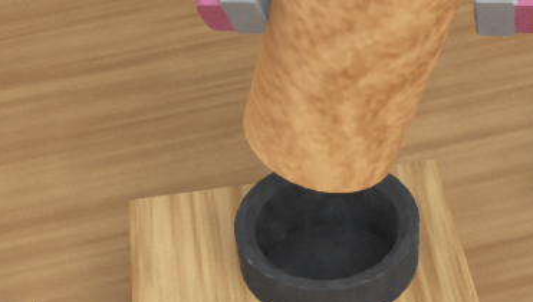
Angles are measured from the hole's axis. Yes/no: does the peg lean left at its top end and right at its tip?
no

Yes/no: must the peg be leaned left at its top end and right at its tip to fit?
yes

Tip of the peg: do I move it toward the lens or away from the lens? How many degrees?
Toward the lens, 3°

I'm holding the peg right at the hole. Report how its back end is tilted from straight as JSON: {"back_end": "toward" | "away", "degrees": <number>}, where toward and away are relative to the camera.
{"back_end": "toward", "degrees": 3}

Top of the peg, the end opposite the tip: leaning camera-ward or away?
Camera-ward
